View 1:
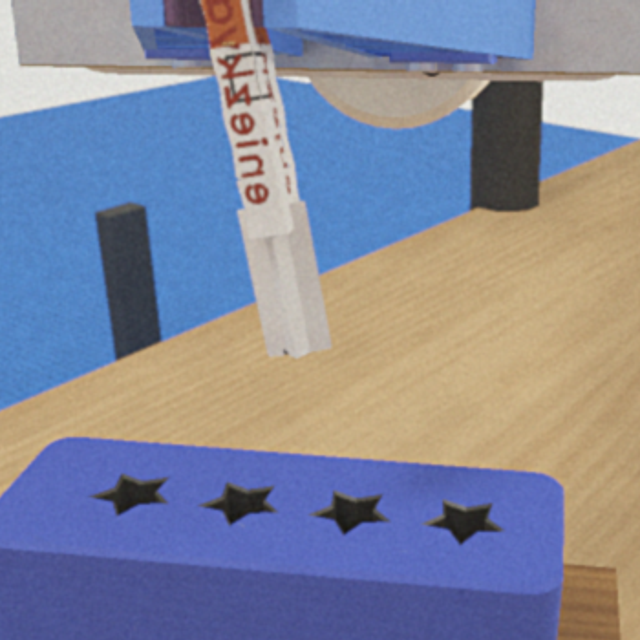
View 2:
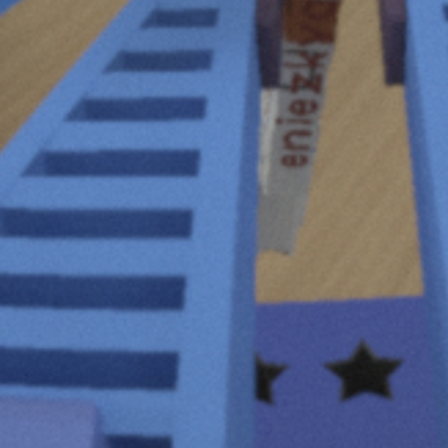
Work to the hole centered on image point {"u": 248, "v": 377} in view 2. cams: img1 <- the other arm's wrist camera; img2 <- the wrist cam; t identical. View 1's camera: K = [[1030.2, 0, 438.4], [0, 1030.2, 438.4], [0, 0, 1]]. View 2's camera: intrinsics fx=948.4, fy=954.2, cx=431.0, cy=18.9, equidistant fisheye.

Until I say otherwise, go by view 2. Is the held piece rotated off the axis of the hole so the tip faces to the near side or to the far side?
far side
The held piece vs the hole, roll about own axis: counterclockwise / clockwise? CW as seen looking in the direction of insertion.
counterclockwise
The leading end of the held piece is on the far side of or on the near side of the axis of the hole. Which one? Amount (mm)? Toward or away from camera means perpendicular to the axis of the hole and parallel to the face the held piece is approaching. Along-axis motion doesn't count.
far side, 1 mm
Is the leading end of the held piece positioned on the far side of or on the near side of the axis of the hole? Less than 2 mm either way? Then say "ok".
ok
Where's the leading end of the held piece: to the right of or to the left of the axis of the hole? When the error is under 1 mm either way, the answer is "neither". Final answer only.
right
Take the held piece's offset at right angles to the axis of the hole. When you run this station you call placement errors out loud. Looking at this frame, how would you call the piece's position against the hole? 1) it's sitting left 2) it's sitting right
2
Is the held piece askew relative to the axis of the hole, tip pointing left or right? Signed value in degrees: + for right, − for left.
-9
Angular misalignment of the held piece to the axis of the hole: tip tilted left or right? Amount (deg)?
left, 9°
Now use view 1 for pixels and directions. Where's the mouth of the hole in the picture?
[352, 510]
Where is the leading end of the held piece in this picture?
[301, 349]
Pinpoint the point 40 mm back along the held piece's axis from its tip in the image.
[238, 27]
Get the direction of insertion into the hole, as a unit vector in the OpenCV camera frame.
[-0.02, 0.87, 0.49]
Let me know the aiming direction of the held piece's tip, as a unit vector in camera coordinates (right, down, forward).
[0.15, 0.93, 0.34]
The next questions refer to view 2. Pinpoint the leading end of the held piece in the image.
[269, 234]
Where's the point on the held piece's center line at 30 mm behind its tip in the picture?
[295, 57]
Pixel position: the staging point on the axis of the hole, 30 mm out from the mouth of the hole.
[218, 228]
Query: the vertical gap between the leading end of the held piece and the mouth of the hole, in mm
26 mm
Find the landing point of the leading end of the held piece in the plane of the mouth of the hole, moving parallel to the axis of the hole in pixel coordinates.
[289, 363]
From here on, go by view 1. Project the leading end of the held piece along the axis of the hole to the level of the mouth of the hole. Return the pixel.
[309, 516]
